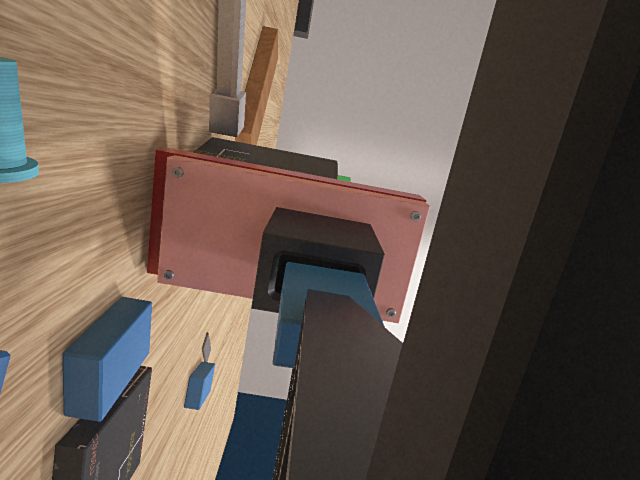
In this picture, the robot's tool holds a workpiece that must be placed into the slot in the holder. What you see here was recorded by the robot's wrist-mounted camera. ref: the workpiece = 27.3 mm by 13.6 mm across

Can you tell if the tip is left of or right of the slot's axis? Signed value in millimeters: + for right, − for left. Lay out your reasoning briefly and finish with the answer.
Tip at (322, 285), slot at (316, 282)
Gap along the axis ≈ 2.0 mm
Pushed straight in, it lands at (322, 282)
Its miss has a component of 5.7 px right
Scale that way ≈ 2.82 px/mm
Offset = 5.7 / 2.82 = 2.0 mm
Answer: 2.0
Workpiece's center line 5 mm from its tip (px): (323, 290)
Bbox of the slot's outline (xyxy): [272, 255, 361, 308]
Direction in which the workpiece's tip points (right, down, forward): [-0.05, -0.27, 0.96]
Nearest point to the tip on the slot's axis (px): (316, 284)
